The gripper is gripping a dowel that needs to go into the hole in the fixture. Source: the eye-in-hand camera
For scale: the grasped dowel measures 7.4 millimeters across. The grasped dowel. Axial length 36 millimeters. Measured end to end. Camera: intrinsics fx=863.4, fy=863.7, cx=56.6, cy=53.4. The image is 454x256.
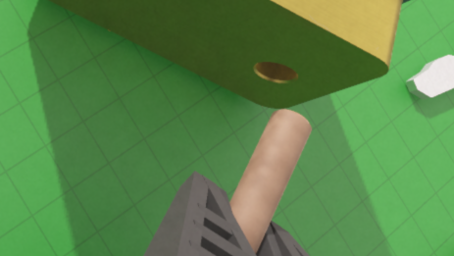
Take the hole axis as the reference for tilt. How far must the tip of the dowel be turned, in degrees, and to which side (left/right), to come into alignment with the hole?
10 degrees, left

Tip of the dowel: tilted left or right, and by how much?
Right by 10°

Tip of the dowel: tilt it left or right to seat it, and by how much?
Left by 10°

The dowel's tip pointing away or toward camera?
away

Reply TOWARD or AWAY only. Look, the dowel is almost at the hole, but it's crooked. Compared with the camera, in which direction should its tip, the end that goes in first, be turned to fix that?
TOWARD

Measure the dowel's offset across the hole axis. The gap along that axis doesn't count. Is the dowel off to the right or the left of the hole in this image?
The right

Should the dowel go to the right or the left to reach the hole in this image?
The left

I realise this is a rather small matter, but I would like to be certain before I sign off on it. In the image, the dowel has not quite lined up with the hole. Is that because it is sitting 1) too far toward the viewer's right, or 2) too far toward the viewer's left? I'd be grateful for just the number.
1

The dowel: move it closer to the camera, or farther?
Farther

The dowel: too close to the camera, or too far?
Too close
